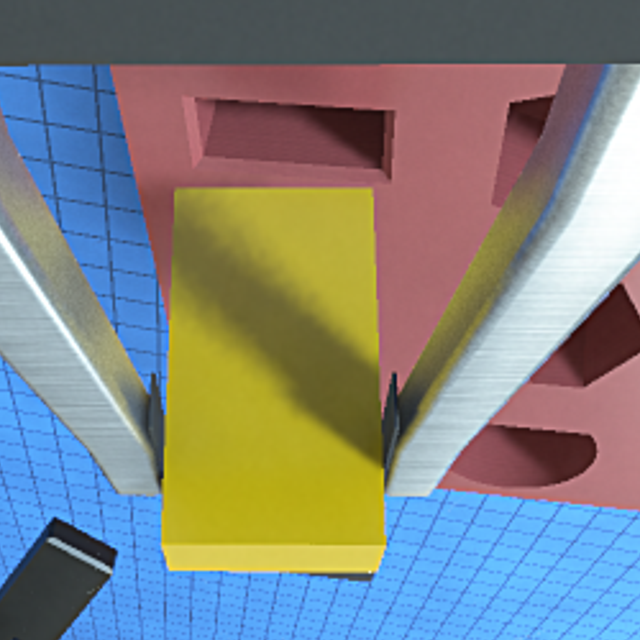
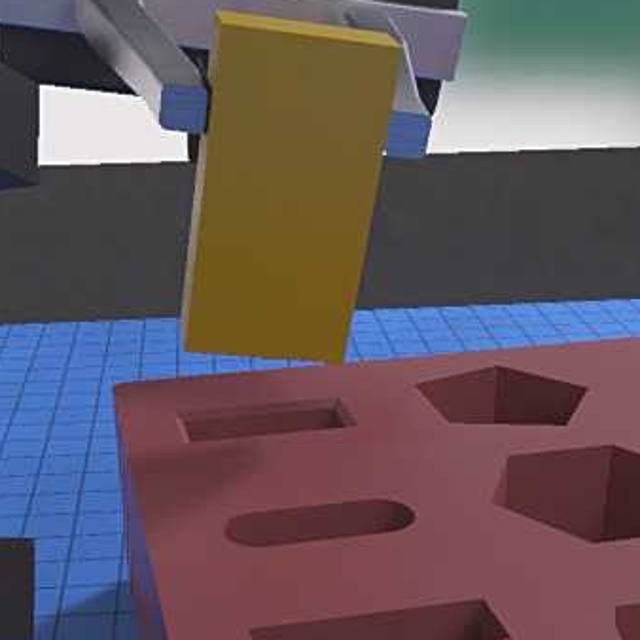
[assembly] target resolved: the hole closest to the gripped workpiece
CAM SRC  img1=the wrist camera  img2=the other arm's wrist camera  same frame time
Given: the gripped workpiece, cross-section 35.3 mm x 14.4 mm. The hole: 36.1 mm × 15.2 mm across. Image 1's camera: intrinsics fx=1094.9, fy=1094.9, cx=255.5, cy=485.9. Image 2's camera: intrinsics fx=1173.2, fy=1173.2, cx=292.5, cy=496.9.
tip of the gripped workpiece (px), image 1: (273, 211)
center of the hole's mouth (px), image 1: (289, 141)
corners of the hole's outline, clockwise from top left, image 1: (192, 104), (384, 117), (381, 176), (201, 163)
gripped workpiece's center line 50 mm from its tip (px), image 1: (273, 461)
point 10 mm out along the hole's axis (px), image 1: (281, 180)
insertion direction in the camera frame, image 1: [0.16, -0.88, 0.45]
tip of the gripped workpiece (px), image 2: (261, 345)
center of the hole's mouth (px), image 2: (264, 419)
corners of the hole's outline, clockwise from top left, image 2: (182, 414), (332, 400), (349, 423), (191, 439)
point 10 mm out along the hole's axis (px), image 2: (263, 377)
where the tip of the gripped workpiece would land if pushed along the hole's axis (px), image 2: (263, 419)
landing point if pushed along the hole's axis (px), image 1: (287, 140)
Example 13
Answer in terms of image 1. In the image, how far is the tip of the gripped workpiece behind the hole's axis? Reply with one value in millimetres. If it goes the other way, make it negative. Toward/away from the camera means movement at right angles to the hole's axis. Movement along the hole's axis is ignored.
-0.1
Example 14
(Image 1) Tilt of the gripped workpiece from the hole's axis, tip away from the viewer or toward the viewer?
toward
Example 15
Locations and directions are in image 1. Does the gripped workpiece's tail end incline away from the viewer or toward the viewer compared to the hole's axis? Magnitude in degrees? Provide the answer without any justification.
away, 5°
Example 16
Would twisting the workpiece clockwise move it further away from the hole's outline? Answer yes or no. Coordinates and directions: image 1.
Yes
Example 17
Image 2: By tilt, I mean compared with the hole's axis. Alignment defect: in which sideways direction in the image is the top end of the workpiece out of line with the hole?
Right
